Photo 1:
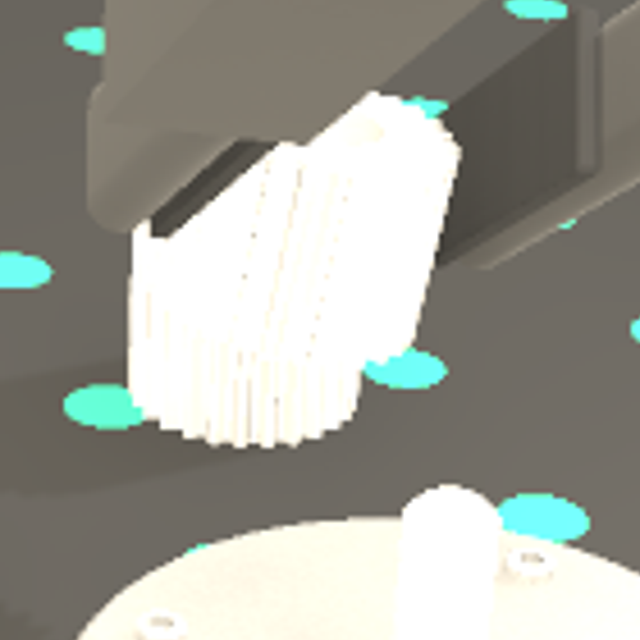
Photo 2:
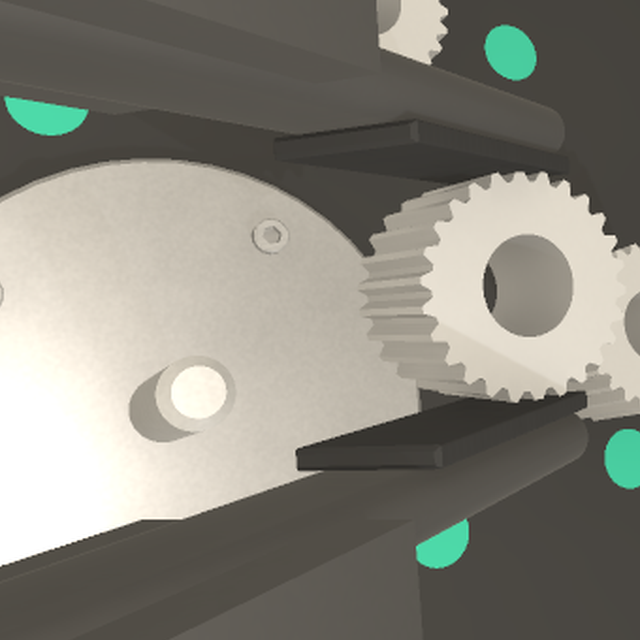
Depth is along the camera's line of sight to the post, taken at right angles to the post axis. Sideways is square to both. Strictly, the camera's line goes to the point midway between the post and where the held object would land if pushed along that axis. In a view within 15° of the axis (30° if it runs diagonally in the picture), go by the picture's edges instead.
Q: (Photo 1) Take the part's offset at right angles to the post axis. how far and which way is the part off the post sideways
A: 17.8 mm left
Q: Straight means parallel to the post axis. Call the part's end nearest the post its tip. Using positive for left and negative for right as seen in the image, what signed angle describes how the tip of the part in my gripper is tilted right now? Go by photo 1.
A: 8.3°
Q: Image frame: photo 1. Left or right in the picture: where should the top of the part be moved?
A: Left
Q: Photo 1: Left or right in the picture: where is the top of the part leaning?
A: Right
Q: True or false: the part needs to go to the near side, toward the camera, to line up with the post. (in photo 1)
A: True
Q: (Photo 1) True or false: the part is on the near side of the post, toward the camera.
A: False
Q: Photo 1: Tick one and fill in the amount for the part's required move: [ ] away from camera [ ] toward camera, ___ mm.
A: Toward camera, 27.9 mm
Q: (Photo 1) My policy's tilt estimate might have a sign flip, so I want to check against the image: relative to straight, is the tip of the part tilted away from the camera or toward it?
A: The tip is tilted toward the camera.
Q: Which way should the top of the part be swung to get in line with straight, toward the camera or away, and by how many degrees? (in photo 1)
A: Toward the camera, 2.3°
